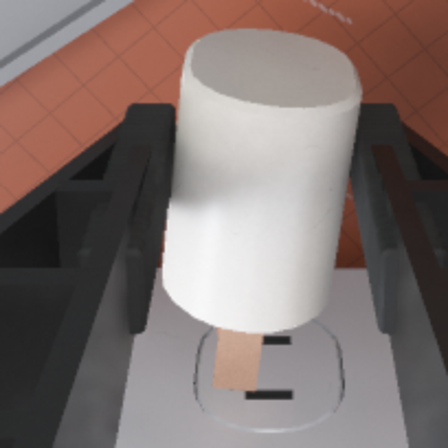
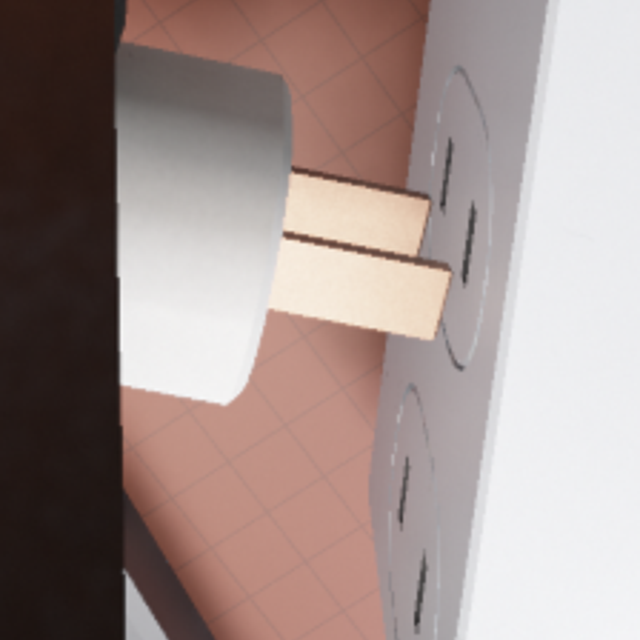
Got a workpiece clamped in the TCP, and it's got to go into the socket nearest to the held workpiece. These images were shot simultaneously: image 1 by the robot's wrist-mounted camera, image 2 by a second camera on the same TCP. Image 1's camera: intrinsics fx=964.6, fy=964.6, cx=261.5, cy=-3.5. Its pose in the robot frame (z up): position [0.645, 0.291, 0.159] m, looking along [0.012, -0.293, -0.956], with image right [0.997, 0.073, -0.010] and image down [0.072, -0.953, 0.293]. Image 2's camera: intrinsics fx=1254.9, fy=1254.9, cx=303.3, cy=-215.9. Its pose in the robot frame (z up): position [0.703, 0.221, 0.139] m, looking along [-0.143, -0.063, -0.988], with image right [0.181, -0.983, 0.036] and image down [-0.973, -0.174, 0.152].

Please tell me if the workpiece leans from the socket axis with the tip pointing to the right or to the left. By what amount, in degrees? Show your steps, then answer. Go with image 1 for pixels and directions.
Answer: Tip at (234, 359)
30 mm back along its center line: (257, 184)
If it were straight, that would be at (233, 183)
The difference has a component of 24.5 px to the right
At about 6.96 px/mm, that's 24.5 / 6.96 = 3.5 mm
Its tail end leans asin(3.5 / 30) = 7° that way, so its tip points to the left
=> Left, 7°

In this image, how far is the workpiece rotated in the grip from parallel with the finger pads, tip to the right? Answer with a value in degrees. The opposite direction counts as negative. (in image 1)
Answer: -7
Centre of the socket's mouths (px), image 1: (269, 366)
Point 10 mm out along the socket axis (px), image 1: (269, 310)
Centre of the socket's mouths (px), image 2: (457, 208)
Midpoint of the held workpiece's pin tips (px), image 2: (434, 263)
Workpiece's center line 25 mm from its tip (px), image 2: (161, 209)
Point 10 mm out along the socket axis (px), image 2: (346, 198)
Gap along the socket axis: 1.5 mm
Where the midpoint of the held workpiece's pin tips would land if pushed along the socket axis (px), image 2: (450, 264)
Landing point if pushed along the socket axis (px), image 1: (234, 367)

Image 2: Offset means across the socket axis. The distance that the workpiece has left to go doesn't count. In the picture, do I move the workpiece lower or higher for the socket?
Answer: Move it higher in the picture.

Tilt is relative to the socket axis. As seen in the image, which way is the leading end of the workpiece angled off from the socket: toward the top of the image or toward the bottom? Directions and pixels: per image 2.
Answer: bottom

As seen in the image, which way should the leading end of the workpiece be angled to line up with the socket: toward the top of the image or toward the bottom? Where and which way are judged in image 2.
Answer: top
